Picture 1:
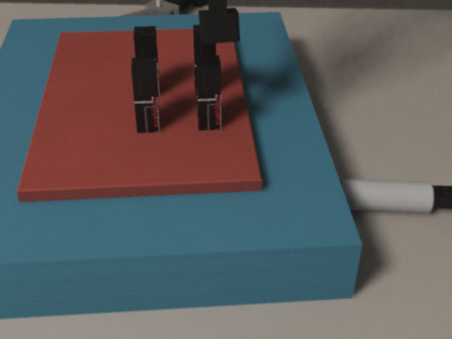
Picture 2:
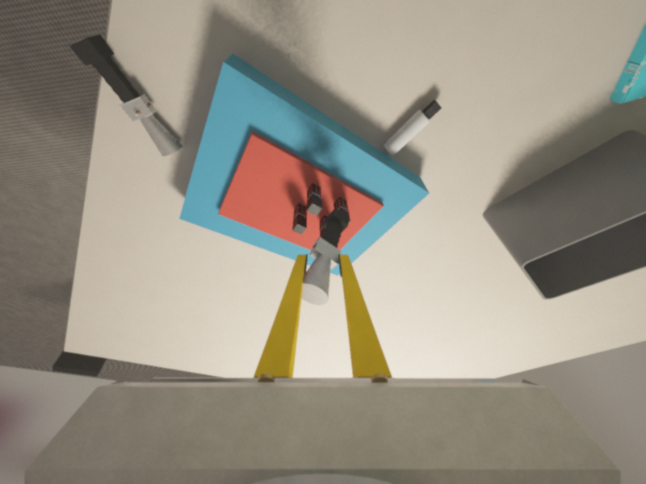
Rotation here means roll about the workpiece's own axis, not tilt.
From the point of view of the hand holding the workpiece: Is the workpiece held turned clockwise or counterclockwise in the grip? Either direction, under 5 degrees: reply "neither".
clockwise
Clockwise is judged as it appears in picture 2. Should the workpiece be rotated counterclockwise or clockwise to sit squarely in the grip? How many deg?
counterclockwise, 33 degrees
